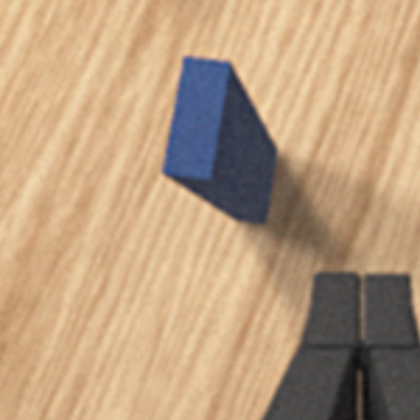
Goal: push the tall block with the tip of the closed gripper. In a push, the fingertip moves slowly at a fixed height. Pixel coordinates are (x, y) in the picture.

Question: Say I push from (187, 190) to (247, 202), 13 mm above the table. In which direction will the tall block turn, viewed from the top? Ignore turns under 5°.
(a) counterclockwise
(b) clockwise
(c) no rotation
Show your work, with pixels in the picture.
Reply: In the picture, it goes mostly right.
The center of mass is at (233, 158). Projected to the push's height, it's at (252, 179).
The push's line passes below the center of mass.
Pushing right, below the center of mass, turns it counterclockwise.
Answer: a
